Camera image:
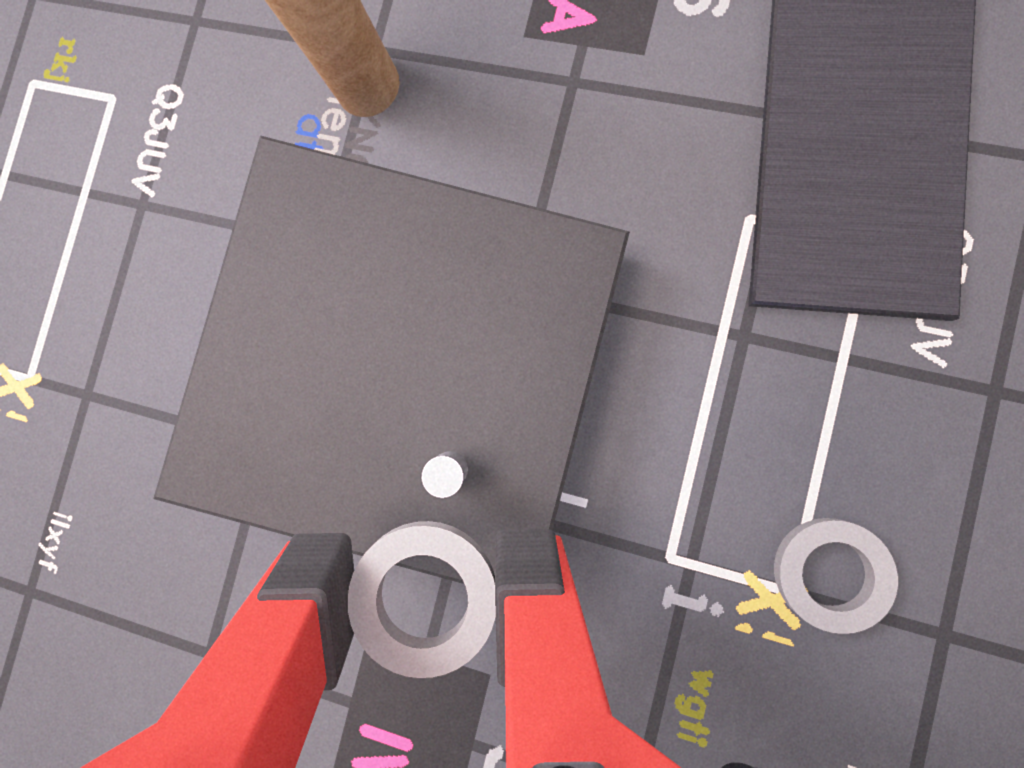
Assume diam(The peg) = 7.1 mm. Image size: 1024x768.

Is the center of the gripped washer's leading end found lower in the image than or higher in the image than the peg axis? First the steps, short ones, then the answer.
Leading end at (426, 592), peg at (442, 476)
Gap along the axis ≈ 8.1 mm
Pushed straight on, it lands at (432, 578)
Its miss has a component of 102.0 px down in the image
Scale that way ≈ 5.79 px/mm
Offset = 102.0 / 5.79 = 17.6 mm
Answer: lower
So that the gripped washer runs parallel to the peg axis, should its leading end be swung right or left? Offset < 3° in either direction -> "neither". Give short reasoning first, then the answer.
Leading end at (426, 592)
10 mm back along its center line: (416, 614)
If it were straight, that would be at (416, 613)
The difference has a component of 0.2 px left
At about 6.97 px/mm, that's 0.2 / 6.97 = 0.0 mm
Its back end leans asin(0.0 / 10) = 0° that way
Answer: neither
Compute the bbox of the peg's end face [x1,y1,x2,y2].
[422, 456, 462, 497]
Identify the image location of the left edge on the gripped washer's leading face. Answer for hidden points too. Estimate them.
(355, 592)
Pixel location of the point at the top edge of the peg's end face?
(442, 456)
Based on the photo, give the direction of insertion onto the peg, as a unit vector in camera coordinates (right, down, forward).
[0.01, 0.05, 1.00]
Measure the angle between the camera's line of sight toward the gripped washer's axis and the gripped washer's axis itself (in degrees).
18°
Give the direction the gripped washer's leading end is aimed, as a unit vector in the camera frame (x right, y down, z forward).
[0.01, 0.05, 1.00]
